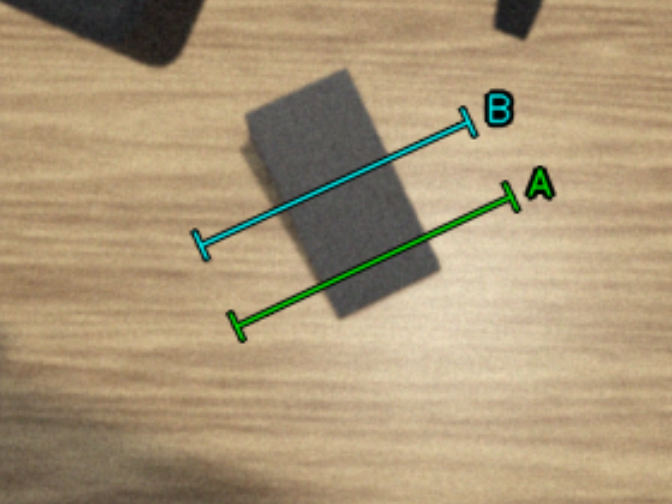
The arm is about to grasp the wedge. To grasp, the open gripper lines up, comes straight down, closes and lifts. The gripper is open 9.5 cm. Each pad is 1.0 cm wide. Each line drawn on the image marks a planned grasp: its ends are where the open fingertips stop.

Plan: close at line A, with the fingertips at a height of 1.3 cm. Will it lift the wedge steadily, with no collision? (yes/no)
no
